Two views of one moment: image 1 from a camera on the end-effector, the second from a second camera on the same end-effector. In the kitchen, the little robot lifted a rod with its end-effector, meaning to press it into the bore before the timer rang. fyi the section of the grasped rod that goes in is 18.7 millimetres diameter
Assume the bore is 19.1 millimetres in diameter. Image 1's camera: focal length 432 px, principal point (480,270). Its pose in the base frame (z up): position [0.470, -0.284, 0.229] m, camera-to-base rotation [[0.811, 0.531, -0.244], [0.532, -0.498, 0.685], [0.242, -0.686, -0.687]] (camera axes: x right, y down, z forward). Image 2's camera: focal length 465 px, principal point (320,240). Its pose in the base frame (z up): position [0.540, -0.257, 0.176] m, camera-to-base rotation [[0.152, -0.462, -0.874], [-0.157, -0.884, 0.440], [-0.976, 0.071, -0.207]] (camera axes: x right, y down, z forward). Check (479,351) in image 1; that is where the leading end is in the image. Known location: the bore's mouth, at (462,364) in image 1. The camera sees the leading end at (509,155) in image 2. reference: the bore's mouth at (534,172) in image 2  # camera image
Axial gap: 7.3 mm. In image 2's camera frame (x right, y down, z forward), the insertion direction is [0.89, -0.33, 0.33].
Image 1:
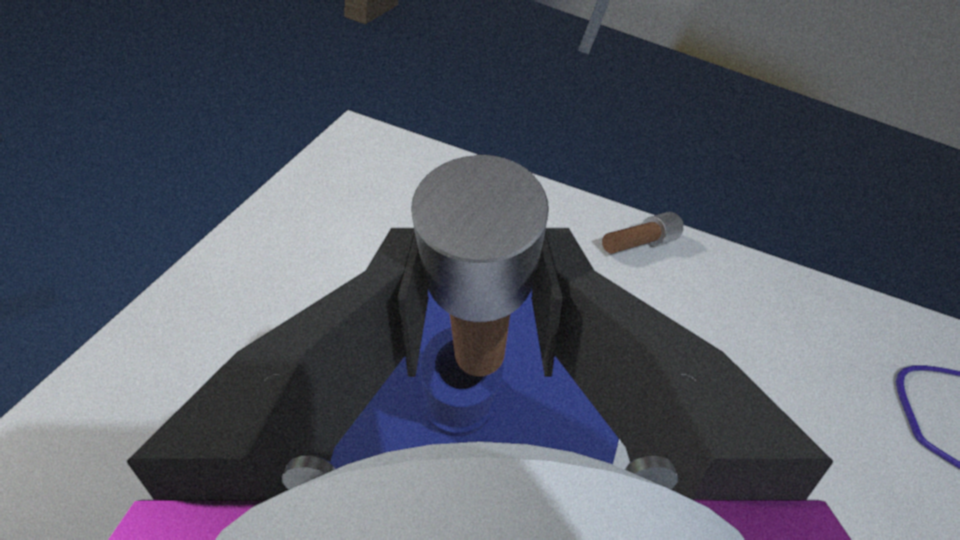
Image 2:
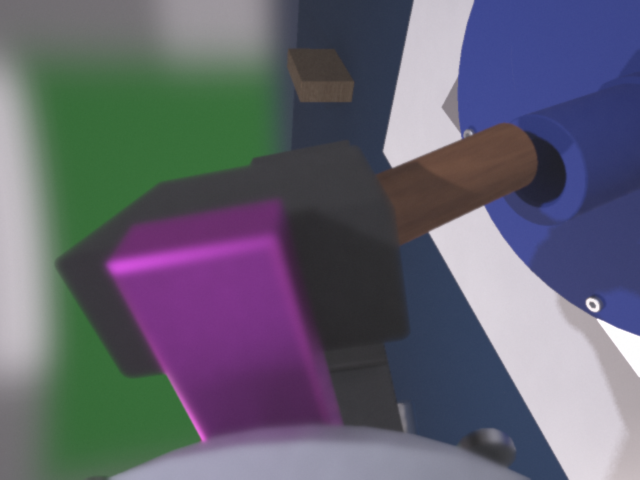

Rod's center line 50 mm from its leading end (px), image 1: (479,288)
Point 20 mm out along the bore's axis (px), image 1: (464,345)
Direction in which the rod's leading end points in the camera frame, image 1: [0.00, 0.51, 0.86]
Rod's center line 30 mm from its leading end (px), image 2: (420,195)
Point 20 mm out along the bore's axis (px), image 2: (479,193)
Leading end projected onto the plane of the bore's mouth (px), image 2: (529,148)
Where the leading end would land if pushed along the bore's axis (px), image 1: (478,358)
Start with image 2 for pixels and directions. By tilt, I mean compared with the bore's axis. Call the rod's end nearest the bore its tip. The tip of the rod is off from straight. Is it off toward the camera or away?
toward
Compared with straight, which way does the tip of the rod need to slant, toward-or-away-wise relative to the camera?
Away from the camera
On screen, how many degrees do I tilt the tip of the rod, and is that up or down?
4°, down
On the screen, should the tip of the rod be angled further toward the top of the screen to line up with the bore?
No
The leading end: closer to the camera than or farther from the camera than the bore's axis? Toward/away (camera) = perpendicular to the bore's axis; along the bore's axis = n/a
Closer
